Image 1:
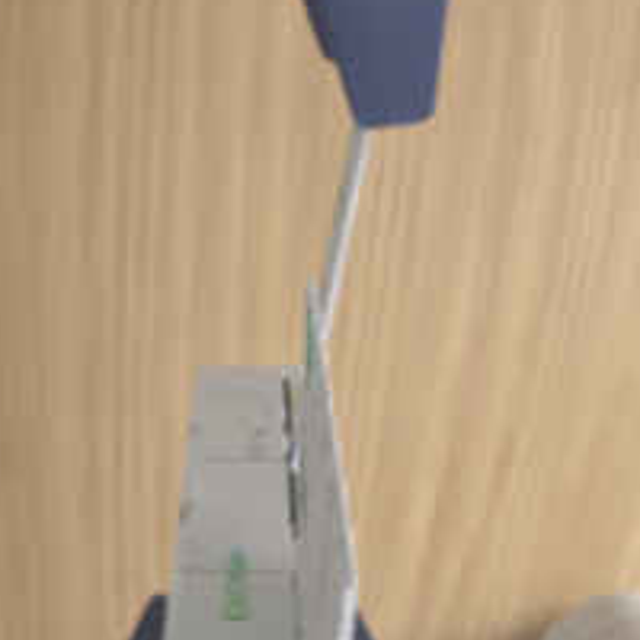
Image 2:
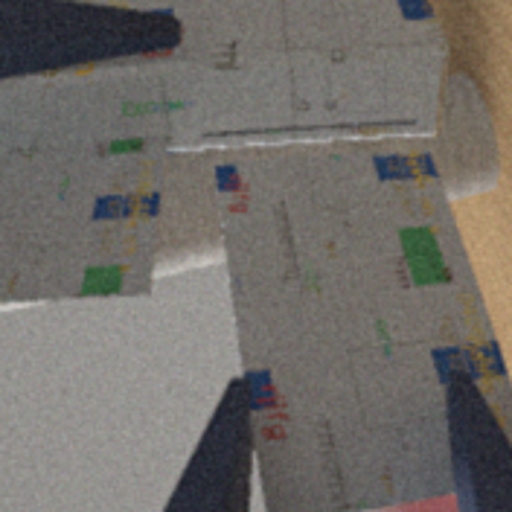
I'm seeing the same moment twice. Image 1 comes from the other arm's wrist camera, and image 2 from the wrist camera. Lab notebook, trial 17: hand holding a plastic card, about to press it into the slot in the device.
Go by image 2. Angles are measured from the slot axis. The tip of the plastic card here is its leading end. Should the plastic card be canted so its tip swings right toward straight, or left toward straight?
Right
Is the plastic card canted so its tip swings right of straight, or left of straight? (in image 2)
Left
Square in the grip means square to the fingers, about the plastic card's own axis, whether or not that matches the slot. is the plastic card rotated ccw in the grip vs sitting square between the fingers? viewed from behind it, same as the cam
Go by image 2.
no
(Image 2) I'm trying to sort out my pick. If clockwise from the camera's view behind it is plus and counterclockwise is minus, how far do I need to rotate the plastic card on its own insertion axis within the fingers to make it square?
-10°
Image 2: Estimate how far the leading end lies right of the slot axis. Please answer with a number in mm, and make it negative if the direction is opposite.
2
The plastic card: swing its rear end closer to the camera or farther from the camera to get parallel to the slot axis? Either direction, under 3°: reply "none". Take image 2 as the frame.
closer
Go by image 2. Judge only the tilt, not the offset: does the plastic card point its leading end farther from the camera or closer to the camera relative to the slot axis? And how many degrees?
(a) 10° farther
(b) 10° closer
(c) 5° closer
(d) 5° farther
b
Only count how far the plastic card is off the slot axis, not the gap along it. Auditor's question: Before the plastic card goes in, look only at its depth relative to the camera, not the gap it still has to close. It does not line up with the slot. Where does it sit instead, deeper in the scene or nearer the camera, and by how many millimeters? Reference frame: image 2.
Deeper in the scene, 2 mm
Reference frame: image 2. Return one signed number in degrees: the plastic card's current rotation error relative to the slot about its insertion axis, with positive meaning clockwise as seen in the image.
6
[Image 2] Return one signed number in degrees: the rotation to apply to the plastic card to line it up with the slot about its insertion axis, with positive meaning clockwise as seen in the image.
-6
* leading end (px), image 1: [301, 401]
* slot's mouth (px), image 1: [289, 446]
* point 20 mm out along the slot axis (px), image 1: [292, 357]
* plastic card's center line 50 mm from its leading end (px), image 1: [356, 147]
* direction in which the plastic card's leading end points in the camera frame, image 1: [-0.17, 0.87, 0.45]
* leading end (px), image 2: [324, 155]
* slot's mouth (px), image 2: [310, 128]
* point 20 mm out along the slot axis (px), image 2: [317, 179]
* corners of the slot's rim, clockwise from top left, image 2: [205, 133], [414, 120], [413, 124], [206, 137]
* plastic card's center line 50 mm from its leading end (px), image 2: [370, 335]
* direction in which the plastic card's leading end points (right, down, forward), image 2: [-0.21, -0.79, 0.58]
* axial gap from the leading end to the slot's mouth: 9 mm
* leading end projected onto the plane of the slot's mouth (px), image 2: [321, 134]
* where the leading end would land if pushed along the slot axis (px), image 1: [300, 438]
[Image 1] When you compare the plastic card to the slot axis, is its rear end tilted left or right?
right
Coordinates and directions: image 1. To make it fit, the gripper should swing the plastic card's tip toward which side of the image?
Right
